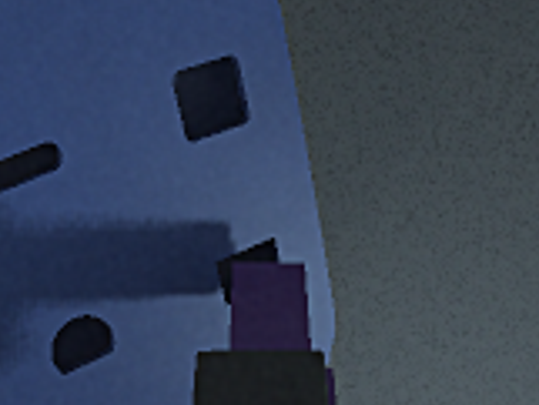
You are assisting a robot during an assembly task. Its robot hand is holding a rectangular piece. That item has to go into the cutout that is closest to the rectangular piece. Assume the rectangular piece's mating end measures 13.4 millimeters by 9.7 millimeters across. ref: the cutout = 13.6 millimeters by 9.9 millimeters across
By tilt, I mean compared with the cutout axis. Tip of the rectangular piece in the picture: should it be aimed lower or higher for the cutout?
lower

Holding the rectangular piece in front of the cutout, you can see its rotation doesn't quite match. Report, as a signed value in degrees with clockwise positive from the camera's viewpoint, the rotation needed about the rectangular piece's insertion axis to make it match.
-8 degrees

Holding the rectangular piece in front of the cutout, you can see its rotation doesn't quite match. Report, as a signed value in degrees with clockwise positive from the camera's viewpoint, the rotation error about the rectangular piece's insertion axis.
+8 degrees

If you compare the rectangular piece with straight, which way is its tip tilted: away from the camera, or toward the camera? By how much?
Away from the camera, 17 degrees
